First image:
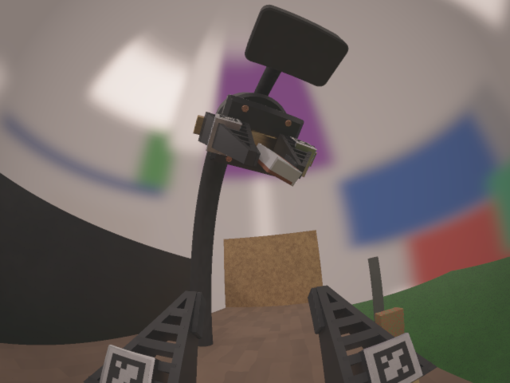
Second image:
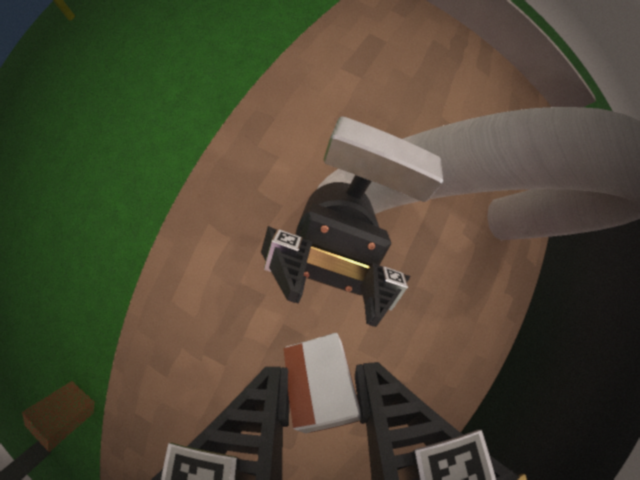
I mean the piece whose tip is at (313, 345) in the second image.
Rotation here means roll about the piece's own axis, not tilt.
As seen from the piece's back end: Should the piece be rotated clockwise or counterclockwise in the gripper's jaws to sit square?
clockwise
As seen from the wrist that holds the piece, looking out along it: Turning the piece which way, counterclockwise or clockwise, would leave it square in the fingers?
clockwise
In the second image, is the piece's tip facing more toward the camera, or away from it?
away
